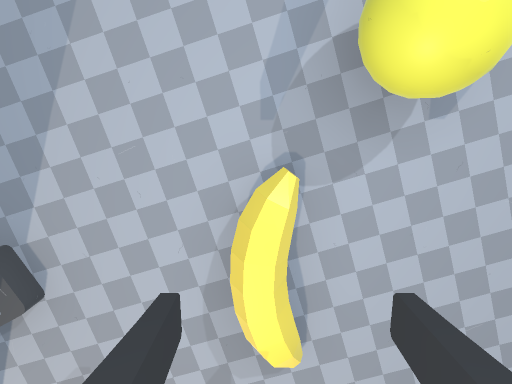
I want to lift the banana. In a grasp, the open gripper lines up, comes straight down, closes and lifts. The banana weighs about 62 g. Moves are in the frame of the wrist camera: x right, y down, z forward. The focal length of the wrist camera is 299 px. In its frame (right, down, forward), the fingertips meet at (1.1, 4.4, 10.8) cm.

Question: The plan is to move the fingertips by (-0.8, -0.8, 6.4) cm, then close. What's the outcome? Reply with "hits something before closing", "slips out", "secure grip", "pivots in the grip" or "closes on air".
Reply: secure grip
